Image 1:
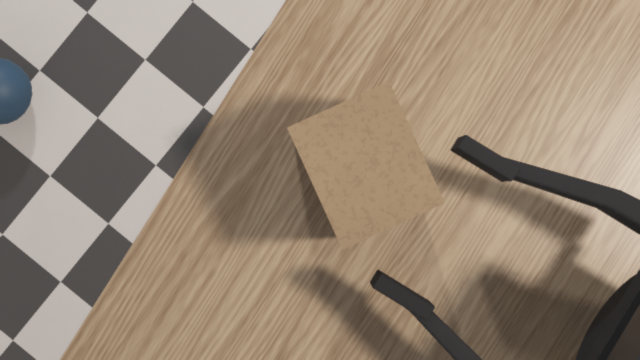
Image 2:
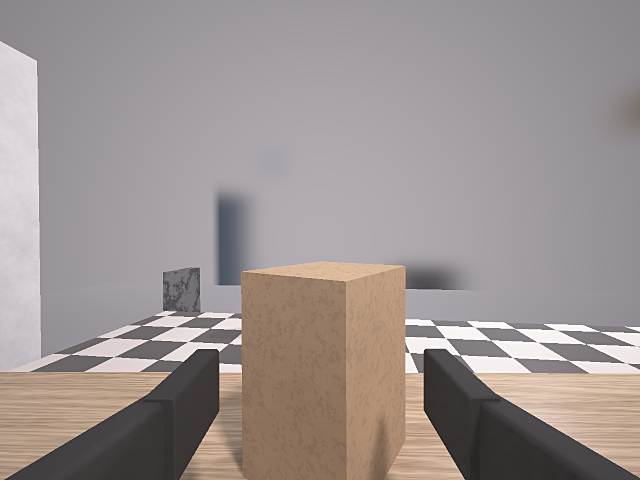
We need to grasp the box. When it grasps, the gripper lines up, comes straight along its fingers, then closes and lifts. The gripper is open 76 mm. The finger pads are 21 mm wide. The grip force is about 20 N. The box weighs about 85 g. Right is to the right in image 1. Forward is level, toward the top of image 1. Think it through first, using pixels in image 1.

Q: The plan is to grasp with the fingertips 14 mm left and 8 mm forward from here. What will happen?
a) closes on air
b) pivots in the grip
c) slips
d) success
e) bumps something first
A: Open fingertips: [353, 255] and [427, 134]
Their height above the table: 57 mm
Way in: clear.
The fingers overlap it by 22 mm from their tips.
They meet a corner or a slope.
That's too steep for friction to hold.
Answer: c
